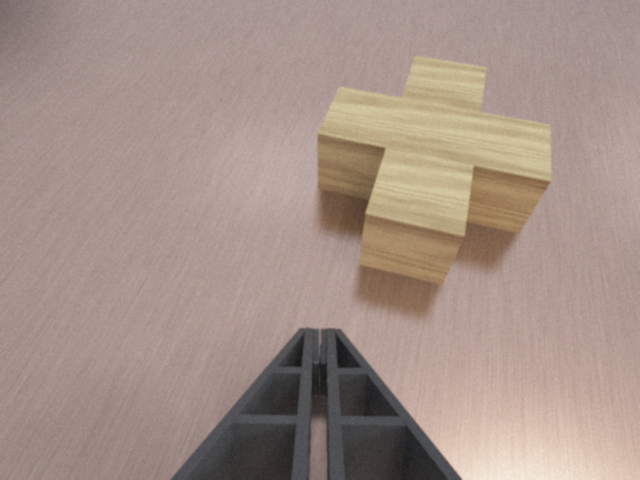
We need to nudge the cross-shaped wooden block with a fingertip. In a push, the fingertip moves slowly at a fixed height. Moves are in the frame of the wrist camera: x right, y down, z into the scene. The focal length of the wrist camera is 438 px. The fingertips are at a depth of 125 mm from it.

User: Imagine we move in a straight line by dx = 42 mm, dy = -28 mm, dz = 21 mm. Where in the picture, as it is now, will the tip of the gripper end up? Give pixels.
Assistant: (445, 246)

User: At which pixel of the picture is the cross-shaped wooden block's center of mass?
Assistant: (427, 158)

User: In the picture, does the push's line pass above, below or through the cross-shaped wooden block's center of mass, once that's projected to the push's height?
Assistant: Below it

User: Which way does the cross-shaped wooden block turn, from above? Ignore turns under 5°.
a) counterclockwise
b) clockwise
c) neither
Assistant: a
